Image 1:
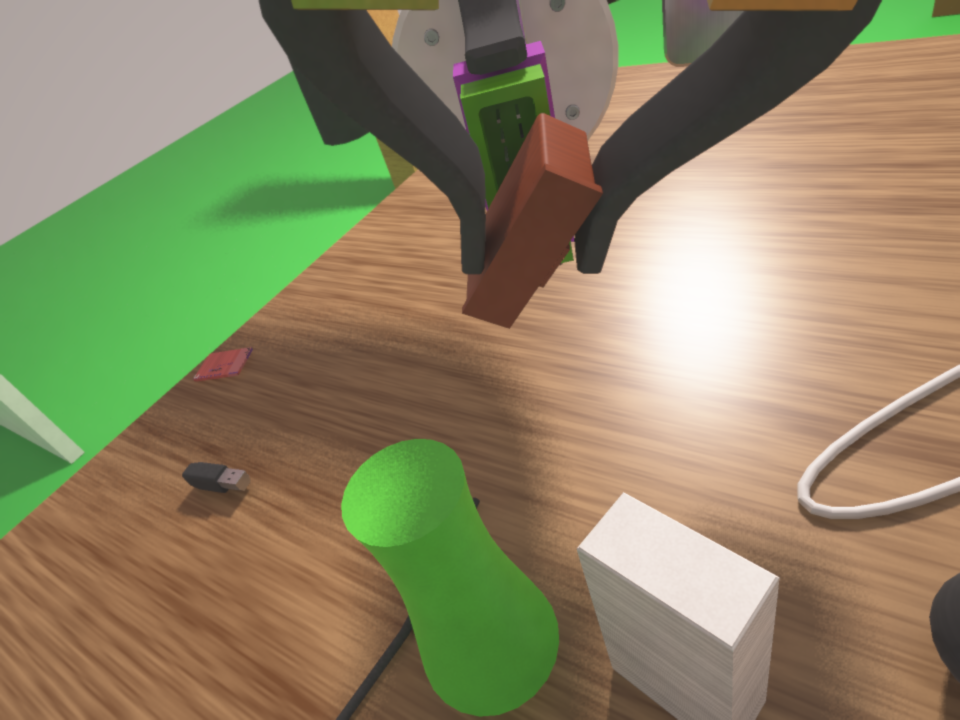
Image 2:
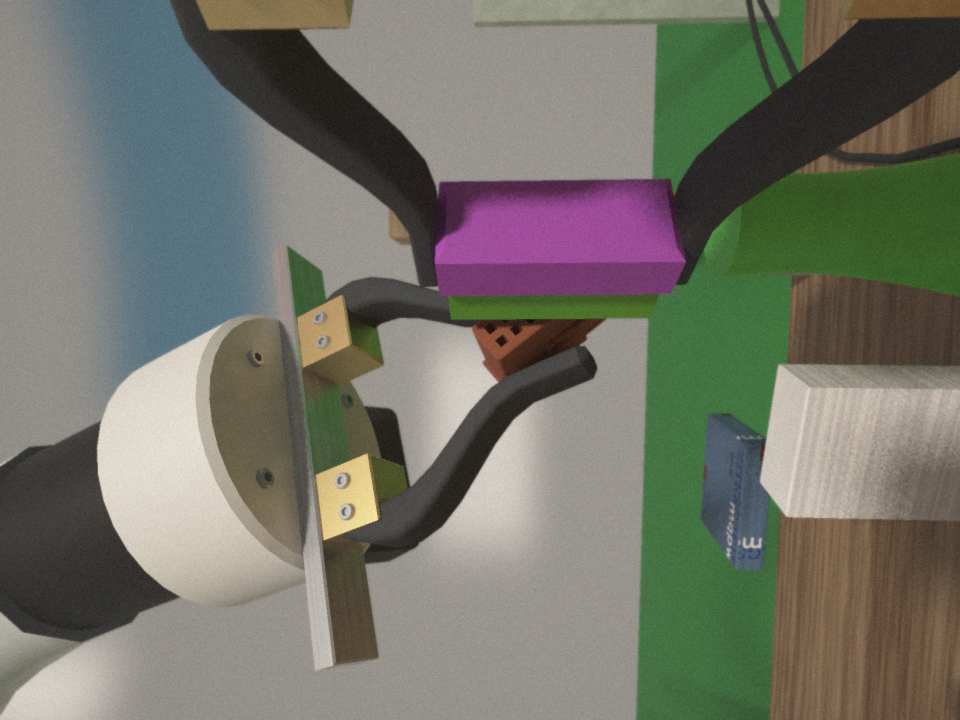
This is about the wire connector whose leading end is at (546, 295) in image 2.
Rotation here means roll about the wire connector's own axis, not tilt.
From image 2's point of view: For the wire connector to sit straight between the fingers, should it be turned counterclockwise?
No
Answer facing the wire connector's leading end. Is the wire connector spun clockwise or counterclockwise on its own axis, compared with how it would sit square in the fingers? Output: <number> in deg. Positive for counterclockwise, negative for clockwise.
+23
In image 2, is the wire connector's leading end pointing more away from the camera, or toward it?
Toward
